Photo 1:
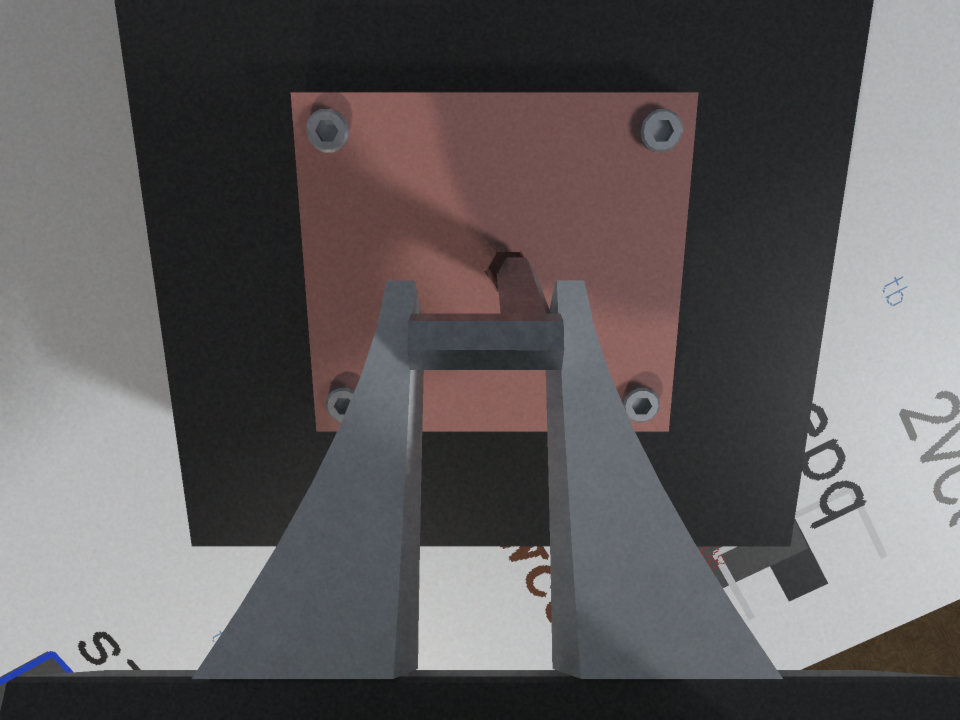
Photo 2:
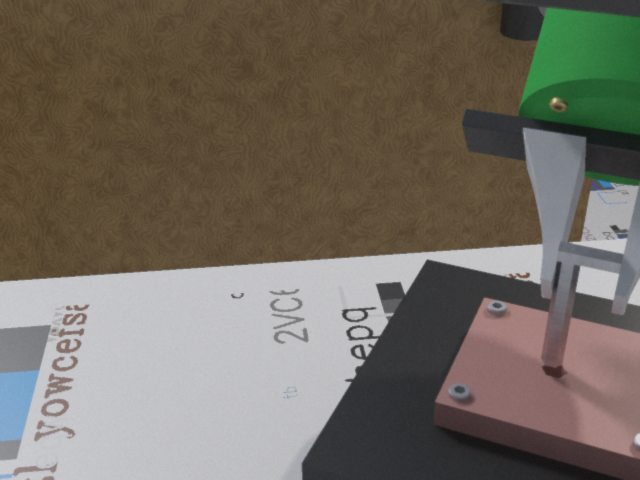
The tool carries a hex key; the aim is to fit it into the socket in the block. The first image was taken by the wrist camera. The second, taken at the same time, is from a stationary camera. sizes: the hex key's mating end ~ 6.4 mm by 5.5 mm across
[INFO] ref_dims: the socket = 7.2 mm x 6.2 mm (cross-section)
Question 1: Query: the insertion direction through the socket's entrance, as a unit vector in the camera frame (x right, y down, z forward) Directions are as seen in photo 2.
[0.01, 0.86, 0.52]
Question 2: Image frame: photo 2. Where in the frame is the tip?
[551, 361]
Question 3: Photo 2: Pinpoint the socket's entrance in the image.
[554, 369]
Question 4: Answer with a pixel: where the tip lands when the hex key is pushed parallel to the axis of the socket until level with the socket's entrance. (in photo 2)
[550, 368]
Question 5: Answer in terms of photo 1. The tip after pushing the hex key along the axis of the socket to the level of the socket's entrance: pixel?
[515, 270]
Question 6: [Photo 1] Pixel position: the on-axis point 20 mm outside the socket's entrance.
[513, 299]
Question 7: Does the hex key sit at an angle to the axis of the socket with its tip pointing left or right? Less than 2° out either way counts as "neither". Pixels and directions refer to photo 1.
neither
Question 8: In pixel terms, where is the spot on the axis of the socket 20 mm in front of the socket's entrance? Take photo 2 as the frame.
[563, 315]
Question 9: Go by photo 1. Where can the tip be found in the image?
[516, 274]
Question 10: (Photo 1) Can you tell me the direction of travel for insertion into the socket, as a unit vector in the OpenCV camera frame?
[0.00, -0.31, 0.95]
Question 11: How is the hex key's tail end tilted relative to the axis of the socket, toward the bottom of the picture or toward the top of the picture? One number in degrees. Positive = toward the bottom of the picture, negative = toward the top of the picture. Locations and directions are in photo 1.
0
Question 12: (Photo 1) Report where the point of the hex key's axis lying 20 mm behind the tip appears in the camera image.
[523, 303]
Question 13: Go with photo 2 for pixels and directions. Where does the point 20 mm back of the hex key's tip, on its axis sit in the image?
[561, 307]
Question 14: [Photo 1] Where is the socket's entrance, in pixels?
[508, 271]
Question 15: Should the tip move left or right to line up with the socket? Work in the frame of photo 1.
left
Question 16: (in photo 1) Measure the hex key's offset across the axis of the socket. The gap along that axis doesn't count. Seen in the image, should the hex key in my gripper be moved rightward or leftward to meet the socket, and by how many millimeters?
Leftward, 1.2 mm
